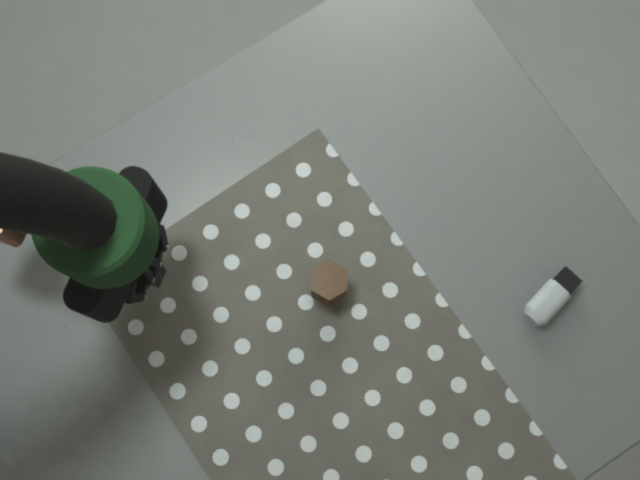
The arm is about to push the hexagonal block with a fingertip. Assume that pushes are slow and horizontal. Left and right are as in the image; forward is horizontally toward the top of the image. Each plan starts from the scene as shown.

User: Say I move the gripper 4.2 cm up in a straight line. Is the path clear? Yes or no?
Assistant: Yes

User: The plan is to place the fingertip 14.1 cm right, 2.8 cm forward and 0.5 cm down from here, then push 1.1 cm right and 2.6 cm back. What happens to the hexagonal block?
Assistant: It slides along with almost no turn.

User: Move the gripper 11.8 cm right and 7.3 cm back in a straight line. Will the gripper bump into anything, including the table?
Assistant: No.
